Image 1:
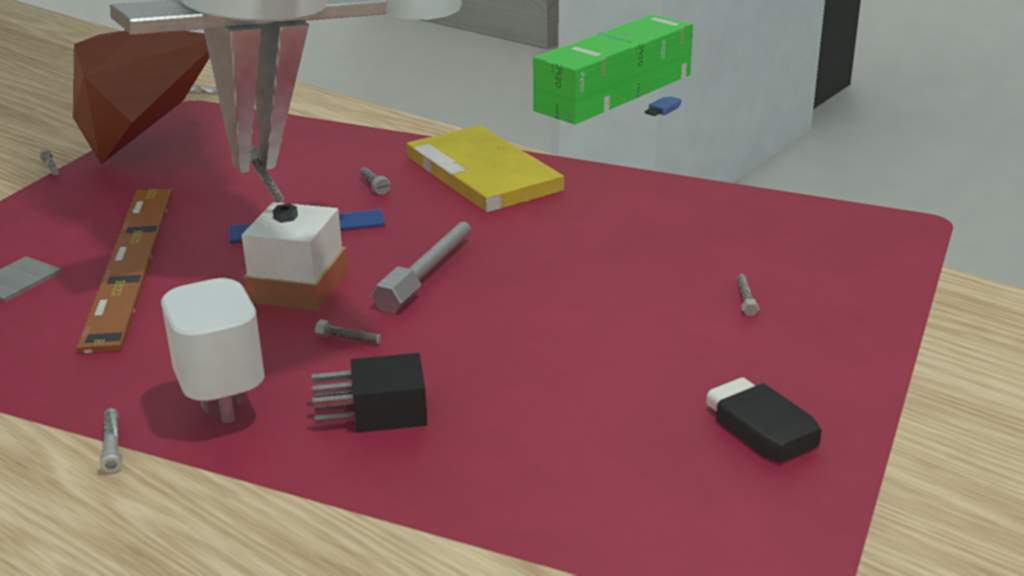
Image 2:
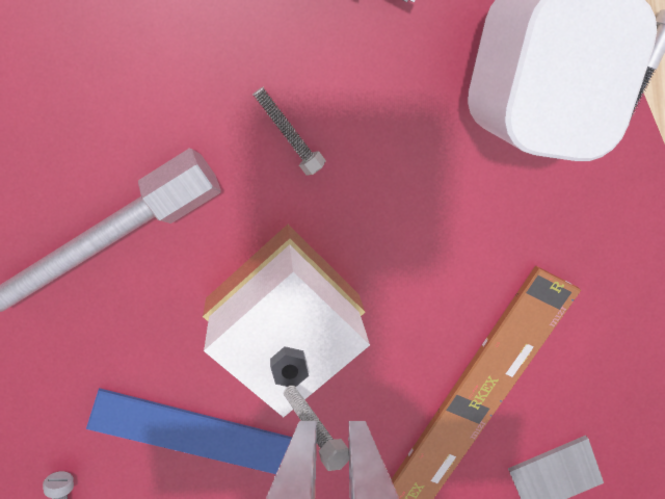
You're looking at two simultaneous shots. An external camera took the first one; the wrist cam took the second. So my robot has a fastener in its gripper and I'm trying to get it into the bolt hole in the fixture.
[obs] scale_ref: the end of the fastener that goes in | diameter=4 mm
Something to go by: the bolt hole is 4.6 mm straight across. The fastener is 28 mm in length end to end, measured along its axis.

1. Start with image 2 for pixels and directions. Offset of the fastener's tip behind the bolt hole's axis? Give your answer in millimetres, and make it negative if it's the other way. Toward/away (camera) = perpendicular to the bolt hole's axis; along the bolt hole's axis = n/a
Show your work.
Image 2: leading end at (289, 391), bolt hole at (289, 371)
Image 1: leading end at (280, 200), bolt hole at (284, 208)
Let g be the gap along the axis, d the offset away from image 2's camera, and s the offset to the right in image 2
s ≈ -0.5 mm
In image 2 it looks 5.1 mm out along the axis: 0.54 g + 0.84 d = 5.1
In image 1 it looks 3.6 mm out along the axis: 0.91 g + 0.38 d - 0.18 s = 3.6
Solving: g = 1.8 mm, d = 4.9 mm
So: 4.9

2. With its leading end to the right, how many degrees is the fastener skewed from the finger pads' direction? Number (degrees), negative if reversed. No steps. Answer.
-28

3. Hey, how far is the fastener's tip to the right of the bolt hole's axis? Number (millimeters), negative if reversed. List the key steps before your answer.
Leading end at (289, 391), bolt hole at (289, 371)
Gap along the axis ≈ 1.8 mm
Pushed straight in, it lands at (289, 387)
Its miss has a component of 1.9 px to the left
Scale that way ≈ 3.68 px/mm
Offset = 1.9 / 3.68 = 0.5 mm
So: -0.5

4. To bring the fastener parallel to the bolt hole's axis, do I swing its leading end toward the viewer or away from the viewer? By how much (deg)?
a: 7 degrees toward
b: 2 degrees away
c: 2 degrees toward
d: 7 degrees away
d

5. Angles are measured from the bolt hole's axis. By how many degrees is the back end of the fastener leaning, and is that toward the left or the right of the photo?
21°, toward the right.

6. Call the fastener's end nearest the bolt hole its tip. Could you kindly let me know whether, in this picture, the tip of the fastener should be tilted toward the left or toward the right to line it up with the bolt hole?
The tip should be tilted toward the right.
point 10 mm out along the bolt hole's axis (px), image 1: (282, 187)
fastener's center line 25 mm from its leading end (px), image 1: (252, 155)
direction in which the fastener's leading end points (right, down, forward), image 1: [0.38, 0.74, 0.56]
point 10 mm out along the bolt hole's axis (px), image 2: (291, 393)
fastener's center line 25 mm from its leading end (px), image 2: (332, 452)
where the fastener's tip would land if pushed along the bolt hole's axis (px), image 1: (280, 204)
